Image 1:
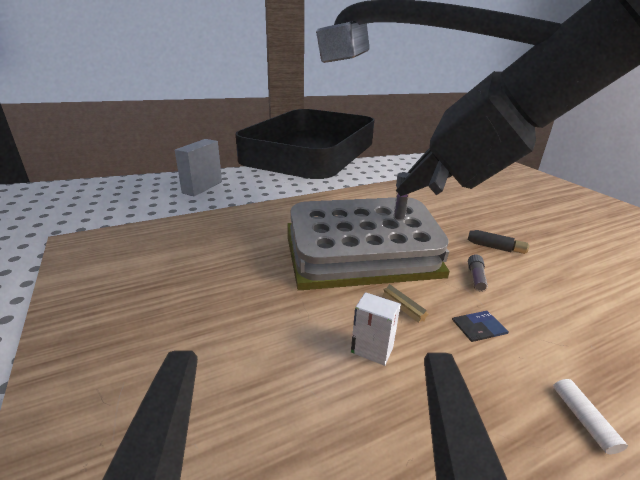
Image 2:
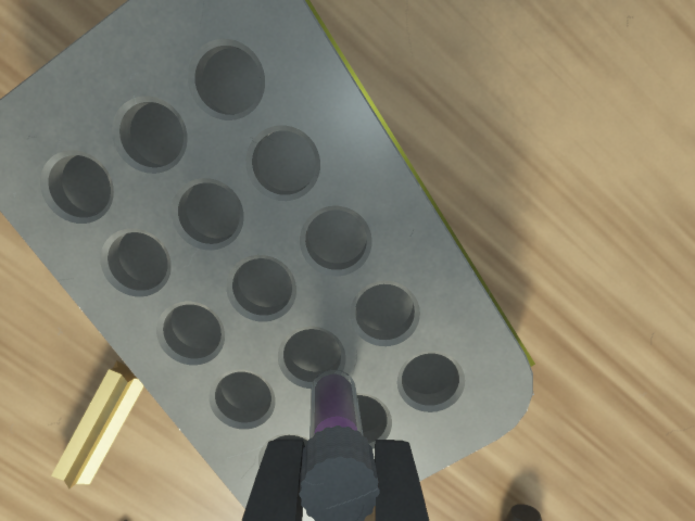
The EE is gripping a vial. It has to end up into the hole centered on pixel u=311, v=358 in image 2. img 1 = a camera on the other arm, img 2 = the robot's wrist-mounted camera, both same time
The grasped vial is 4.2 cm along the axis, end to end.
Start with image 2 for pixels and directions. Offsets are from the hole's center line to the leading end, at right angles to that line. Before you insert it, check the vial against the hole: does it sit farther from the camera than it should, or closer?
Farther
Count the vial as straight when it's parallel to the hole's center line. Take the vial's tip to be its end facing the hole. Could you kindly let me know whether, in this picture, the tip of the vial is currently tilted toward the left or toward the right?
The tip is tilted toward the left.
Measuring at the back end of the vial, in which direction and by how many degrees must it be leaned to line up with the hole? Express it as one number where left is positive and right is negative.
+4°
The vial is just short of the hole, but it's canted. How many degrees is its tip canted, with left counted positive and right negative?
+4°
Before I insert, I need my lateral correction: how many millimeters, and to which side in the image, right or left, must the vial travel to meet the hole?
6.4 mm, left
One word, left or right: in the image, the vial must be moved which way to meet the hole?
left
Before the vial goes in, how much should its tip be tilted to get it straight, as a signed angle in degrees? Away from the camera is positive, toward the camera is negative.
-5°
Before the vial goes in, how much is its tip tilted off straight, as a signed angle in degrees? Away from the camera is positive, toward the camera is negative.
+5°
